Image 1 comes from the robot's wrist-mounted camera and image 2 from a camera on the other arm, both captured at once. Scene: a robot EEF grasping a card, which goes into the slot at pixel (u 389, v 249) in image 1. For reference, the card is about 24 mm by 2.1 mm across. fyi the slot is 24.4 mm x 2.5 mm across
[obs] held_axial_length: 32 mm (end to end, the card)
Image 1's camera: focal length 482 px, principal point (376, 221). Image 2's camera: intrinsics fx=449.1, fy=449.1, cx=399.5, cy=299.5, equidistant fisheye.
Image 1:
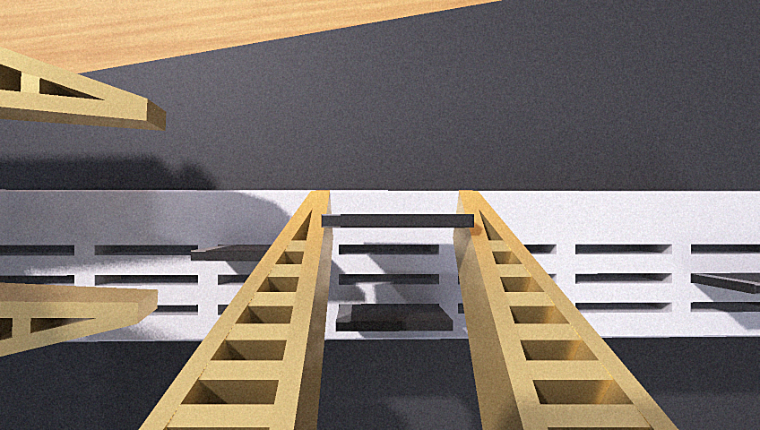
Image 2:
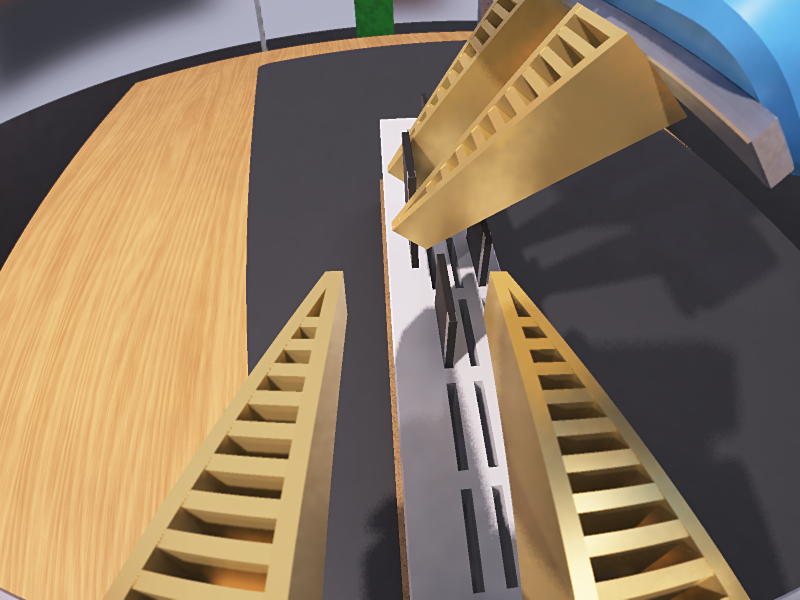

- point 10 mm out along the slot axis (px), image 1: (391, 252)
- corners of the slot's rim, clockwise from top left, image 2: (424, 239), (431, 238), (440, 289), (432, 289)
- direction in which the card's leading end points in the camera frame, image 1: [0.00, 0.02, 1.00]
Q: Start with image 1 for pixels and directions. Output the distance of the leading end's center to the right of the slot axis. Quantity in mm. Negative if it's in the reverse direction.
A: 0
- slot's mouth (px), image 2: (432, 262)
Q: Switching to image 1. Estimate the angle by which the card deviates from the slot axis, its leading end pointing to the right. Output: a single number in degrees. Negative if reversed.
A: 2
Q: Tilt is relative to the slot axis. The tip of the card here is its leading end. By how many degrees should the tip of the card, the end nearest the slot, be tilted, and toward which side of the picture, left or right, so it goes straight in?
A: 2° to the left
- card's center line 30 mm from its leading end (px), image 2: (408, 158)
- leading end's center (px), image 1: (391, 223)
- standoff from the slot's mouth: 10 mm
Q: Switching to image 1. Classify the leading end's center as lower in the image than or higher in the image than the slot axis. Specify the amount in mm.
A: higher, 6 mm
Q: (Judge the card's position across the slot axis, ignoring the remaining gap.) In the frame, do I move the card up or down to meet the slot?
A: down
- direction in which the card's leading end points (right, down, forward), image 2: [0.05, 0.65, 0.76]
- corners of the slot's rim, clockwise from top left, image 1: (338, 244), (438, 244), (438, 254), (338, 255)
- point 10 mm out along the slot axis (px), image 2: (432, 239)
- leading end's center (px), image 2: (412, 241)
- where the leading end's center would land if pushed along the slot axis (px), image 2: (412, 264)
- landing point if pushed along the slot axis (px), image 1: (388, 223)
